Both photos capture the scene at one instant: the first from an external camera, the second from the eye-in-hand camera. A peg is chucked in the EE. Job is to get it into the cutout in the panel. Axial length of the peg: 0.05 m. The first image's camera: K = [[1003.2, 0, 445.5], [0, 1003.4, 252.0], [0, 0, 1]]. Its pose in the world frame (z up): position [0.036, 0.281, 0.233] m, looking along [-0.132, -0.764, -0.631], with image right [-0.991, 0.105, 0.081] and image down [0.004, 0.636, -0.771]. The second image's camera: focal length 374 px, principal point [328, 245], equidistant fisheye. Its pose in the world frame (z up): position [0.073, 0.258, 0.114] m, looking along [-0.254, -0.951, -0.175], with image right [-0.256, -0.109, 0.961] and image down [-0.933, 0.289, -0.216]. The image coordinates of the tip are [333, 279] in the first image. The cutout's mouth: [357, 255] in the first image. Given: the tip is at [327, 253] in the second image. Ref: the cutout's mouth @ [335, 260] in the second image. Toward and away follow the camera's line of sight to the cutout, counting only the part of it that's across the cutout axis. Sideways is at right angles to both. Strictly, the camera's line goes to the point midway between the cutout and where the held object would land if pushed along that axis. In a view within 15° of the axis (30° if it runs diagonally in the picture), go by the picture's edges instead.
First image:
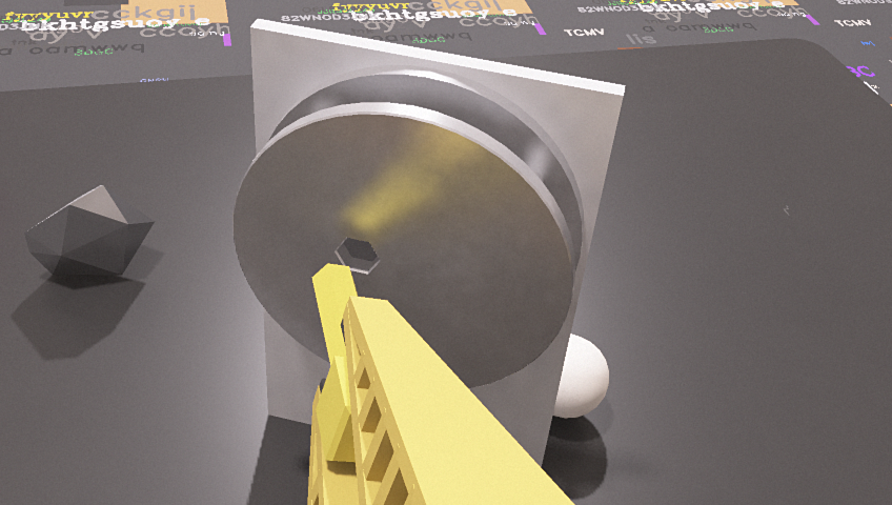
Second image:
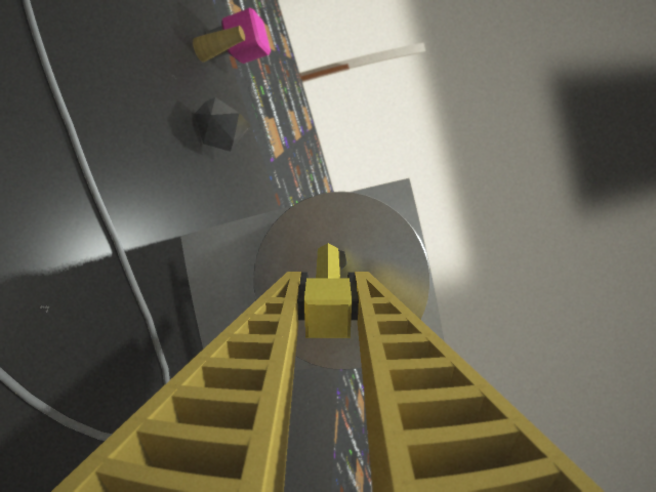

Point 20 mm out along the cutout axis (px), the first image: [330, 313]
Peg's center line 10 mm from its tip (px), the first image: [339, 307]
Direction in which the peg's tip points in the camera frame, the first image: [-0.23, -0.57, 0.79]
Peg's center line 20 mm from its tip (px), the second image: [327, 275]
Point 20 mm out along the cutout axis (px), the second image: [326, 260]
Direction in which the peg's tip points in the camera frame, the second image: [0.00, -0.38, 0.92]
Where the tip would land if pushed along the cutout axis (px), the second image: [331, 253]
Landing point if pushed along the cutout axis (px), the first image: [344, 256]
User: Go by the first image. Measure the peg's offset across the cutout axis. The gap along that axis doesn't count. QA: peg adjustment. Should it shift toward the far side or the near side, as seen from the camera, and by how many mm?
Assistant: Near side, 2.0 mm
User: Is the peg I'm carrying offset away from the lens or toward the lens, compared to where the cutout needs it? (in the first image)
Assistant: It's offset away from the lens.
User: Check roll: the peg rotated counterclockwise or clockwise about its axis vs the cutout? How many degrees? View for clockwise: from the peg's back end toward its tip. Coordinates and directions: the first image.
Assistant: 14 degrees clockwise
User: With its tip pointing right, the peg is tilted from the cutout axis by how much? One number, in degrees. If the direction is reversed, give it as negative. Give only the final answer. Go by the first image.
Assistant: -23
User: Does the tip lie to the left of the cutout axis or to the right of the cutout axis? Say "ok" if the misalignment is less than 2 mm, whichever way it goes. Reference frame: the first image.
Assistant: Left
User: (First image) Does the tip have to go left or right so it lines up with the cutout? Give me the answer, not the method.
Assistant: Right
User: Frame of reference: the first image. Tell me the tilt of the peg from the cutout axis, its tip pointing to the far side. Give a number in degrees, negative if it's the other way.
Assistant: 13
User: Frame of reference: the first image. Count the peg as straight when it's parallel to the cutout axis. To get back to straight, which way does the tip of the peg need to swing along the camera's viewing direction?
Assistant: Toward the camera
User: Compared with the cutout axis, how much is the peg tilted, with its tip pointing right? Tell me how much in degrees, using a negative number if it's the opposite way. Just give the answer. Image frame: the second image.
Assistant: -10
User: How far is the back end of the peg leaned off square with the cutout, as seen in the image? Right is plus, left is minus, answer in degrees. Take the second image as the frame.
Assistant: 10°
